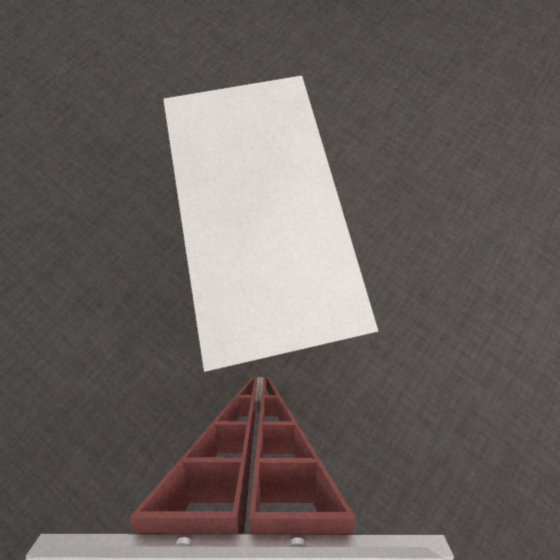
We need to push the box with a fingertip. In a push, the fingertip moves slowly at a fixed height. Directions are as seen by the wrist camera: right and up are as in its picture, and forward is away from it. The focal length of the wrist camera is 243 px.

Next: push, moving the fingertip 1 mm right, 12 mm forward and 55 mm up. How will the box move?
It slides along with almost no turn.

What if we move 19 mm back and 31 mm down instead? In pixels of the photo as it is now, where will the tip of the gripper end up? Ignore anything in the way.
(257, 452)
